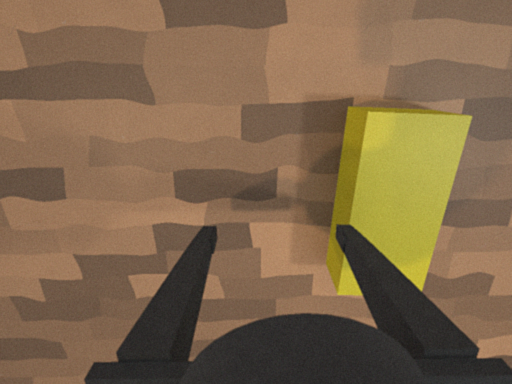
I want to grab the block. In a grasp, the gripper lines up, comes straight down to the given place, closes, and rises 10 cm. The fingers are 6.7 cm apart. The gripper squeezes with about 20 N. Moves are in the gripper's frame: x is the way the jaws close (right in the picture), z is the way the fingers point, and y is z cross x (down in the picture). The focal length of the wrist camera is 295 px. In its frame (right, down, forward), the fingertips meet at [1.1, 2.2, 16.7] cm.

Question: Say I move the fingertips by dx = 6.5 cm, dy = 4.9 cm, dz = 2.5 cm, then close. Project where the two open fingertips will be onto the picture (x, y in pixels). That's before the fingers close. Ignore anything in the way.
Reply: [318, 275] and [414, 274]

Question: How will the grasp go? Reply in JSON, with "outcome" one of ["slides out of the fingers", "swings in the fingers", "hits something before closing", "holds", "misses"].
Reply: {"outcome": "holds"}

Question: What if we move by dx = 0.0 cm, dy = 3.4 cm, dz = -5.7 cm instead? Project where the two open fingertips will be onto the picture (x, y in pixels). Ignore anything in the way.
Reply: [205, 366] and [363, 365]
